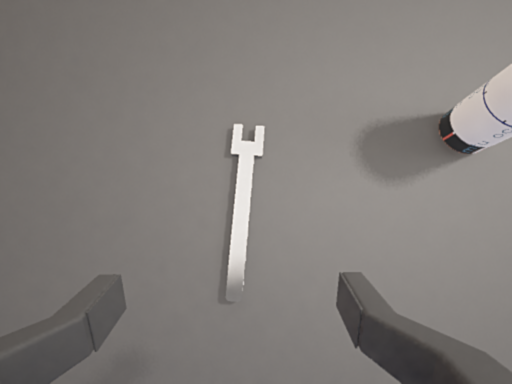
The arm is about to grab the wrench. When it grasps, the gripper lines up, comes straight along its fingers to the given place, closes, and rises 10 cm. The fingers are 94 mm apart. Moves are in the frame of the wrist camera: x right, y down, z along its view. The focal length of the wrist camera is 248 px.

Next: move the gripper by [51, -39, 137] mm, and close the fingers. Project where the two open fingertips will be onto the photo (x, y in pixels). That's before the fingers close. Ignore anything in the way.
[249, 197] and [343, 196]

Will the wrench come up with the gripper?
No.

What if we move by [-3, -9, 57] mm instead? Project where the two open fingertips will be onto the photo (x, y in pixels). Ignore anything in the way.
[164, 243] and [304, 241]

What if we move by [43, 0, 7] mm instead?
[223, 285] and [423, 283]
